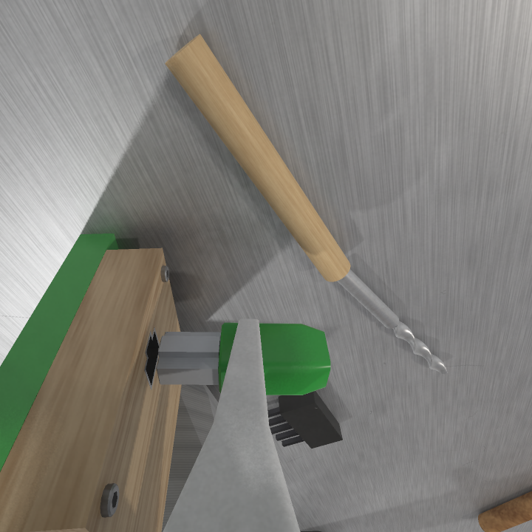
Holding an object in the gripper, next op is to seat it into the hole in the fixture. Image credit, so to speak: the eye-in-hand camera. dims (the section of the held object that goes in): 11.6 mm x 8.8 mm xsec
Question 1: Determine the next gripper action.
Swing the object's rear end 3 deg up in the image, pivoting on its tip. Then guide it straight in.
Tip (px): [162, 357]
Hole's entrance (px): [152, 357]
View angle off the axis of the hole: 75 deg
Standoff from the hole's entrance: 2 mm
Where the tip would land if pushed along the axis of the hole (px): [152, 357]
